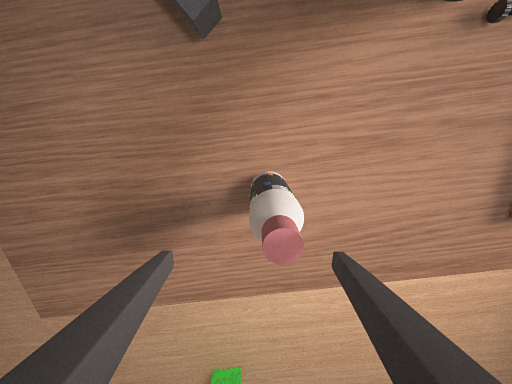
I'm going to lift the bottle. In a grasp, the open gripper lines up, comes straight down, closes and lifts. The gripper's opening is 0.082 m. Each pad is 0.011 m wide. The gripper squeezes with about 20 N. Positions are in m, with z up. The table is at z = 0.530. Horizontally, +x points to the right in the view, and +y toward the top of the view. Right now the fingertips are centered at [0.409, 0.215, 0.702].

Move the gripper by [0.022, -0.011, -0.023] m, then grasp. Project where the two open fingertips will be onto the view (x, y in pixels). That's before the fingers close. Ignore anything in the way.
[224, 250] and [351, 251]

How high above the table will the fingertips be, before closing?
0.149 m

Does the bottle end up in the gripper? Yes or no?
No

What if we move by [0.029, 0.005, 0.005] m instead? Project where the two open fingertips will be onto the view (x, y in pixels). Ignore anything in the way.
[227, 253] and [395, 255]

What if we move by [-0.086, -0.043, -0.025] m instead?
[69, 289] and [188, 290]
